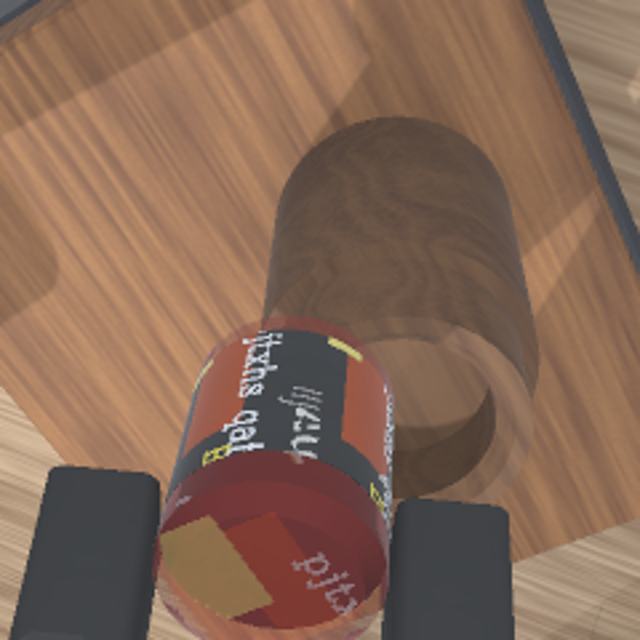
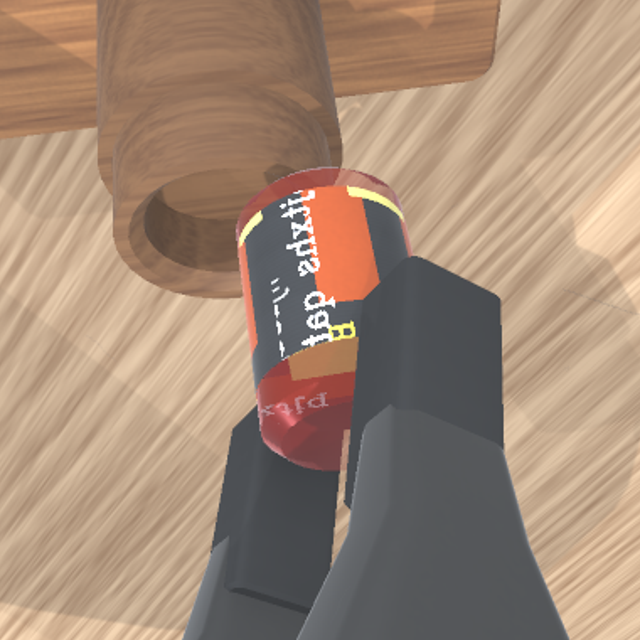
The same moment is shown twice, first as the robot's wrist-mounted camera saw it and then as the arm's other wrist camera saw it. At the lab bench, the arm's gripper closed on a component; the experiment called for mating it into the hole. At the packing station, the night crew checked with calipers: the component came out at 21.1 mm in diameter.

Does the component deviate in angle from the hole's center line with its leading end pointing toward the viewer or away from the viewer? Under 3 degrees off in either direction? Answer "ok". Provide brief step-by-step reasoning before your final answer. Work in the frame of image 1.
Leading end at (295,393)
30 mm back along its center line: (269,577)
If it were straight, that would be at (279,581)
The difference has a component of 4.5 px toward the viewer
At about 8.31 px/mm, that's 4.5 / 8.31 = 0.5 mm
Its tail end leans asin(0.5 / 30) = 1° that way, so its leading end points away from the viewer
Final answer: ok

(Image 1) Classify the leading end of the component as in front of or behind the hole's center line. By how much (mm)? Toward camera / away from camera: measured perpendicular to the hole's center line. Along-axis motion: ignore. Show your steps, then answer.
Image 1: leading end at (295,393), hole at (398,433)
Image 2: leading end at (317,214), hole at (228,235)
Let g be the gap along the axis, d the offset away from image 1's camera, and s the offset to the right in image 1
s ≈ -11.5 mm
In image 1 it looks -4.7 mm out along the axis: 0.58 g + 0.81 d + 0.06 s = -4.7
In image 2 it looks -1.9 mm out along the axis: 0.79 g - 0.24 d + 0.56 s = -1.9
Solving: g = 3.5 mm, d = -7.4 mm
Final answer: 7.4 mm in front

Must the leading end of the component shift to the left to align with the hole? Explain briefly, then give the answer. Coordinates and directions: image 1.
Leading end at (295,393), hole at (398,433)
Gap along the axis ≈ 3.6 mm
Pushed straight in, it lands at (296,375)
Its miss has a component of 103.1 px to the left
Scale that way ≈ 8.95 px/mm
Offset = 103.1 / 8.95 = 11.5 mm
Final answer: No

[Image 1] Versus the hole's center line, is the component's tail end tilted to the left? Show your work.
Leading end at (295,393)
30 mm back along its center line: (269,577)
If it were straight, that would be at (279,581)
The difference has a component of 9.8 px to the left
At about 11.25 px/mm, that's 9.8 / 11.25 = 0.9 mm
Its tail end leans asin(0.9 / 30) = 2° that way, so its leading end points to the right
Final answer: Yes
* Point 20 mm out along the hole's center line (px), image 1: (402,548)
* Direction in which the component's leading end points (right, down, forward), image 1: [0.09, -0.63, 0.77]
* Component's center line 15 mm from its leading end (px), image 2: (335,311)
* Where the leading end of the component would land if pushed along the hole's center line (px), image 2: (314,192)
